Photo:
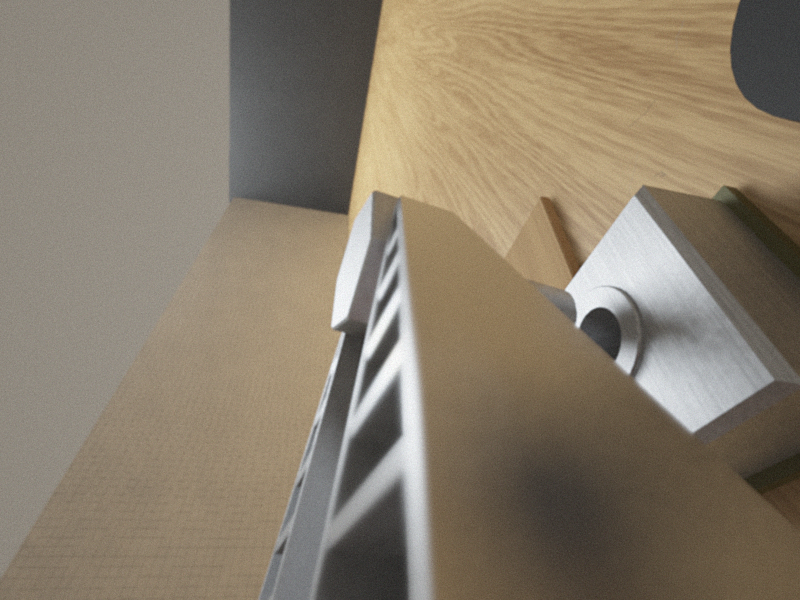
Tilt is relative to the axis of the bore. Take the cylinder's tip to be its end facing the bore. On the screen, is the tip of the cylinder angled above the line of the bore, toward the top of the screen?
No
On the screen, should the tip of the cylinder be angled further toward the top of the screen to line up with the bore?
Yes
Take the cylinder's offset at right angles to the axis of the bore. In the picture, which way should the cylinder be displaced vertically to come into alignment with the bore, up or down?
Down
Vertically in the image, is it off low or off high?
High
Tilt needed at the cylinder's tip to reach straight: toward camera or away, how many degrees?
Toward, 5°
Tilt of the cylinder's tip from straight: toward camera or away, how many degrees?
Away, 5°
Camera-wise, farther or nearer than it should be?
Farther
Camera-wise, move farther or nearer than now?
Nearer
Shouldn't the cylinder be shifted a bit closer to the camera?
Yes
